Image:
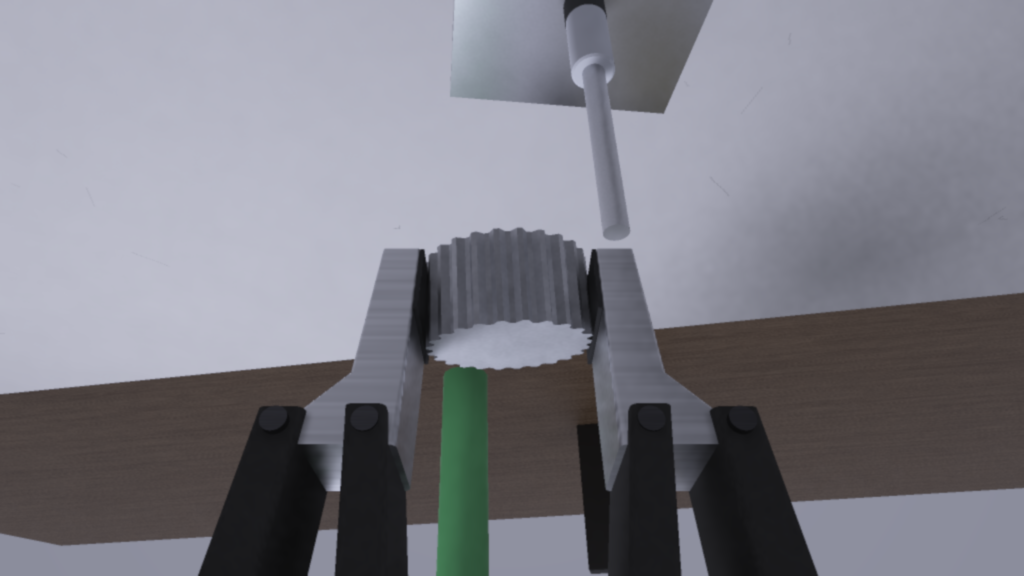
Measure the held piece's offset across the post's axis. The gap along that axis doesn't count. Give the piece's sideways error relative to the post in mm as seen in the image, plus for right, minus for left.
-26.4 mm

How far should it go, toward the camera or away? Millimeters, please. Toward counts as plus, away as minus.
-7.9 mm

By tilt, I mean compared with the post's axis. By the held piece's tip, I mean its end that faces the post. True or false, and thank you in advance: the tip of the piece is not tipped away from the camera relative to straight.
True

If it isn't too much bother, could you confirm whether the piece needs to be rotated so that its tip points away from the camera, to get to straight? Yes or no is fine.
Yes
